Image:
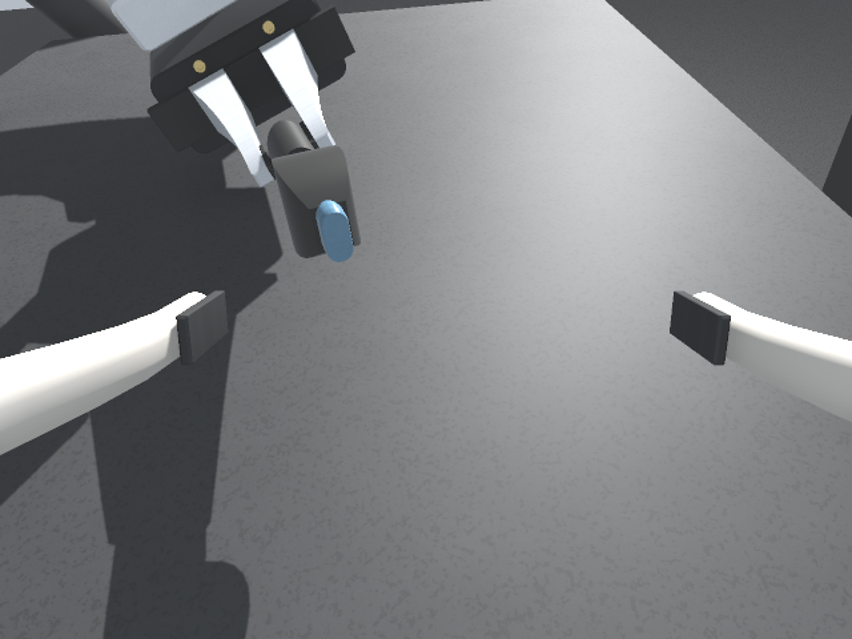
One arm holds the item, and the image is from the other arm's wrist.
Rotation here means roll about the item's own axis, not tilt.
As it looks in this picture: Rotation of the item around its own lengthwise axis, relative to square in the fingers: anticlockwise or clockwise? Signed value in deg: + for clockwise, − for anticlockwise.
17.7
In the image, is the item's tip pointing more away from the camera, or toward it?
Toward
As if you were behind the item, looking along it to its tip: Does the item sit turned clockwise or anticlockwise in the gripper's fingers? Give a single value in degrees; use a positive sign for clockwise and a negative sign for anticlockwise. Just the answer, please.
-17.7
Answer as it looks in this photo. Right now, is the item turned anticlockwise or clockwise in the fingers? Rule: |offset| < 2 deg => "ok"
Clockwise
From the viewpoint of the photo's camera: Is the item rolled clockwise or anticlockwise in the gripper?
Clockwise
